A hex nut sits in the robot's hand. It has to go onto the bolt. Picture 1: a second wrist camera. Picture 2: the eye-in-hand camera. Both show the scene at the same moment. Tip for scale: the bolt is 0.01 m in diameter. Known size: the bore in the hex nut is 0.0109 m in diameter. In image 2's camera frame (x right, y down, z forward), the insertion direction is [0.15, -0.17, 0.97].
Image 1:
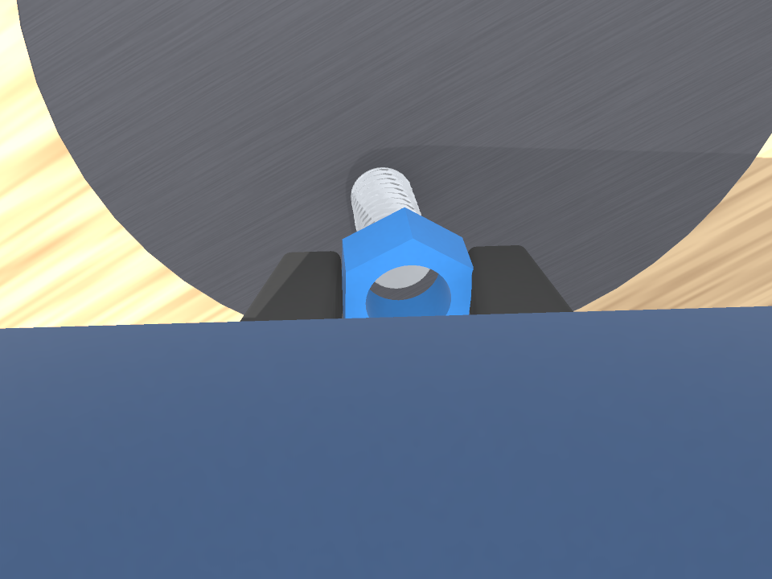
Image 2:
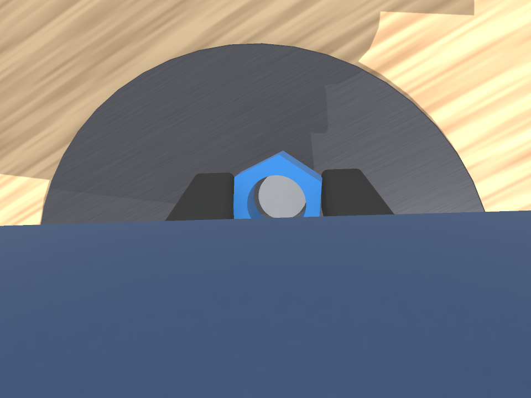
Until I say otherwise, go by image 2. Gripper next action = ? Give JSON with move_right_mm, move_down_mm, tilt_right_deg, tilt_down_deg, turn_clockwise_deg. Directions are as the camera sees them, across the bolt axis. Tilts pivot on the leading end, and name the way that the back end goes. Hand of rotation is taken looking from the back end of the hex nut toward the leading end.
{"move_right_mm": 0.0, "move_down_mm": 0.2, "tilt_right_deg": -2, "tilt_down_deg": -1, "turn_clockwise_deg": 0}
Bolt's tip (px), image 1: (399, 260)
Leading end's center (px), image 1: (400, 266)
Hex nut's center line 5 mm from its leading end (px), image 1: (405, 286)
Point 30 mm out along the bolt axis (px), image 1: (440, 409)
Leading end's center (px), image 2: (280, 196)
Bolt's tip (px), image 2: (281, 196)
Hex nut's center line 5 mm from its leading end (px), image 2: (278, 201)
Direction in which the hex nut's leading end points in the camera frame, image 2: [0.12, -0.18, 0.98]
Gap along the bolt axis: 1.3 mm
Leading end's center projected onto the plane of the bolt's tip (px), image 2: (281, 195)
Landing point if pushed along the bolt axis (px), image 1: (399, 261)
